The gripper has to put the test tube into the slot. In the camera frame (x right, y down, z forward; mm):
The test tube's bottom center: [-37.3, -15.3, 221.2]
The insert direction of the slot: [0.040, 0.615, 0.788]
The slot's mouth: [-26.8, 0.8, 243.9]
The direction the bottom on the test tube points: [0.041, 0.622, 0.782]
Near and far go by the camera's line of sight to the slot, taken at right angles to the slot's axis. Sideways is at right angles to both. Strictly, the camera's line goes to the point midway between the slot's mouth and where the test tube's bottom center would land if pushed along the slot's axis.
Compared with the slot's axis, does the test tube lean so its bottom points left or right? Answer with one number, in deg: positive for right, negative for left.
-0.1
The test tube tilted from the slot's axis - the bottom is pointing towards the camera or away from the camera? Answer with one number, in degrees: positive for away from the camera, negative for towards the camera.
-0.5
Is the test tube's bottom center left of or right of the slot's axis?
Left
